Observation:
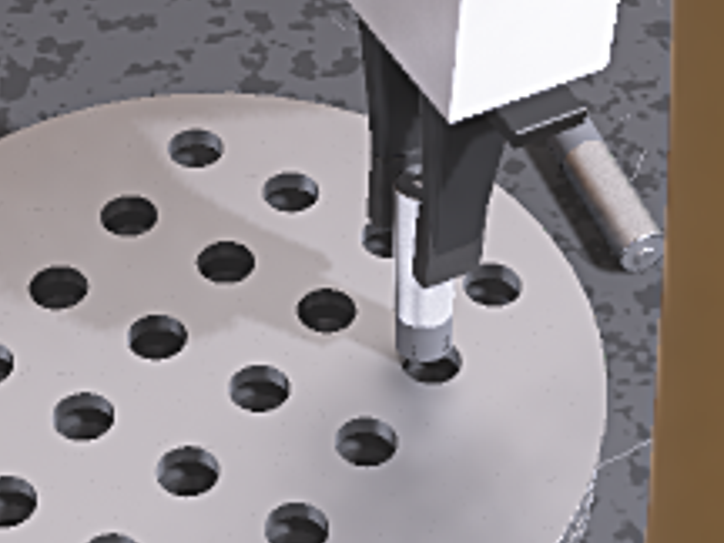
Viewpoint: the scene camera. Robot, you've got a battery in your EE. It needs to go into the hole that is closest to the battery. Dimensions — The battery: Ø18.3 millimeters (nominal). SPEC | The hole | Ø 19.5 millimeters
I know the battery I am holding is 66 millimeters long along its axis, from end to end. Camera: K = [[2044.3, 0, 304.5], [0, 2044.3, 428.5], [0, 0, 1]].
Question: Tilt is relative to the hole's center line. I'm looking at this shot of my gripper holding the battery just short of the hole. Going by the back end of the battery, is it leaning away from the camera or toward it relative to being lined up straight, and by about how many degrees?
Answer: Away from the camera, 6°
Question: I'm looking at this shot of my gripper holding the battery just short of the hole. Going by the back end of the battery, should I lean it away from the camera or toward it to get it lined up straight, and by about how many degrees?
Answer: Toward the camera, 6°
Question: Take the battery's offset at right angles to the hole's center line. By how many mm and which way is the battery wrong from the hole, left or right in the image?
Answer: 2.9 mm left
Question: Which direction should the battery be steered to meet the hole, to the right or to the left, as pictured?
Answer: It should be steered to the right.
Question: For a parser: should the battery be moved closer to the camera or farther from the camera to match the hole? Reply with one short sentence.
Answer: It should be moved closer to the camera.
